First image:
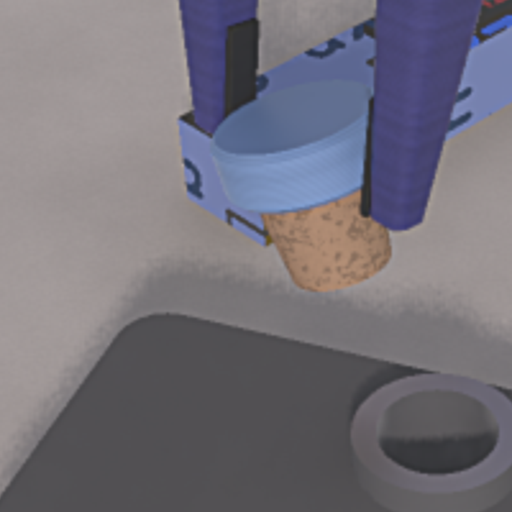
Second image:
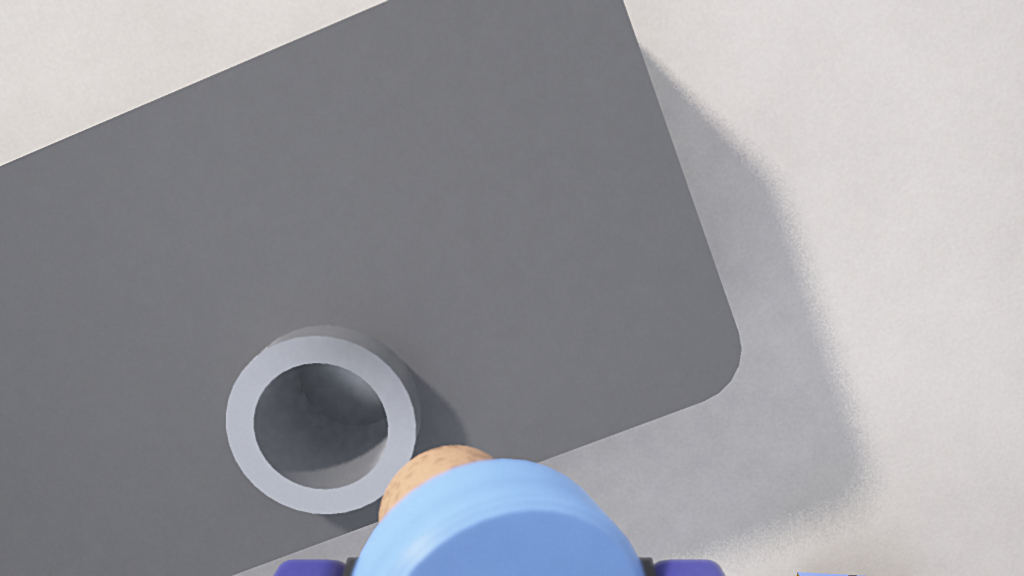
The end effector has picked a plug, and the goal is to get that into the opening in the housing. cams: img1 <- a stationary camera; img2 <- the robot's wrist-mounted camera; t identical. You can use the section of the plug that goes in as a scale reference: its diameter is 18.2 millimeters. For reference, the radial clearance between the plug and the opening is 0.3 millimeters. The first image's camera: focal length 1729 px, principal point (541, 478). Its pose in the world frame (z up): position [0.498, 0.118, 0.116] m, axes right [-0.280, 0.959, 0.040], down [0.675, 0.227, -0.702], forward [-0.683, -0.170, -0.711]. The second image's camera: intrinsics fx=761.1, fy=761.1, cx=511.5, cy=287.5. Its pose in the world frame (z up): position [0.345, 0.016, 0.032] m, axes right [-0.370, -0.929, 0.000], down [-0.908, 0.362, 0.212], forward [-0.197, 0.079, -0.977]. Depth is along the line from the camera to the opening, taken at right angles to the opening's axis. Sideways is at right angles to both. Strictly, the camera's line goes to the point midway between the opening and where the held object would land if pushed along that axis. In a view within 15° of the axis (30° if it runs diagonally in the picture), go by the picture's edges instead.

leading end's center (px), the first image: (341, 264)
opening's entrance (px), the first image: (437, 431)
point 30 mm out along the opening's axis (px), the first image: (437, 277)
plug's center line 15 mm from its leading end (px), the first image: (312, 174)
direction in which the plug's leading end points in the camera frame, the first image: [0.22, 0.80, 0.56]
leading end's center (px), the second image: (448, 510)
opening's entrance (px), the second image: (320, 427)
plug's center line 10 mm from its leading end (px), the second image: (470, 556)
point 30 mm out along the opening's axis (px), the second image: (248, 543)
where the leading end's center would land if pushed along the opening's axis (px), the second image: (460, 433)
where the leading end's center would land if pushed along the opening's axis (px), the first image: (347, 372)
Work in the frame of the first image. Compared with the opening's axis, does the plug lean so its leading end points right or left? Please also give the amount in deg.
14 degrees right
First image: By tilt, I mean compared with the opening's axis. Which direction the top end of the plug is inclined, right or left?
It is inclined to the left.
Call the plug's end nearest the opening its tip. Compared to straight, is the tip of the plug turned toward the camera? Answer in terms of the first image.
Yes
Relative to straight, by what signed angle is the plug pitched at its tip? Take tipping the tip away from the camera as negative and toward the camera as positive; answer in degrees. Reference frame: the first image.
+11°
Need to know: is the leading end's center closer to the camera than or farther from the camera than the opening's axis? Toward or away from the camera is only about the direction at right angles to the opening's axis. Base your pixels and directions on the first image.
farther
